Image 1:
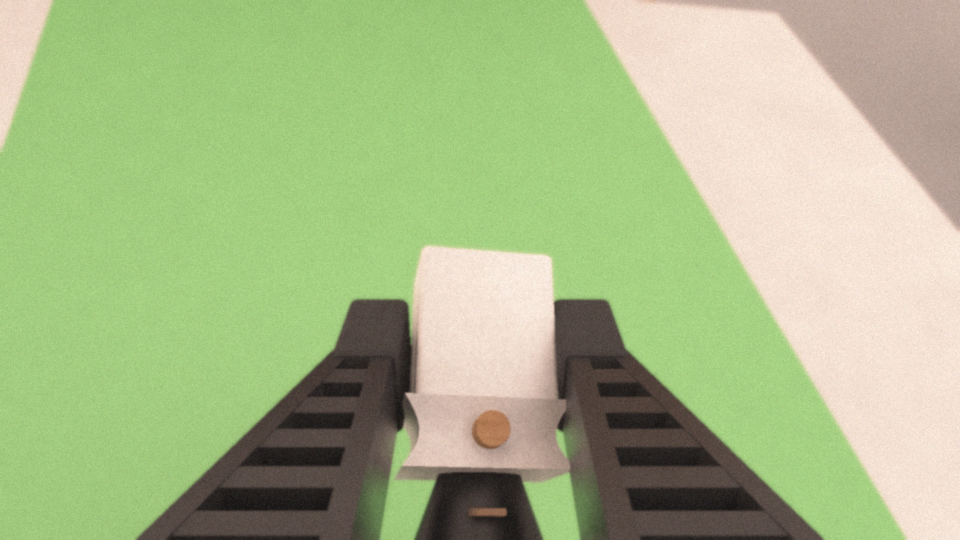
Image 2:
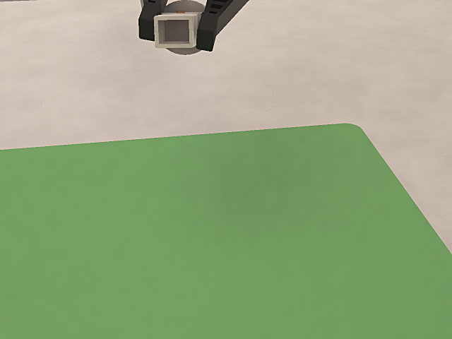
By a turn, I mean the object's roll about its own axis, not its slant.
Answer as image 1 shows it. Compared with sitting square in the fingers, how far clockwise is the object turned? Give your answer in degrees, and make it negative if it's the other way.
10

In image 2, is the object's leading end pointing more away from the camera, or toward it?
Toward
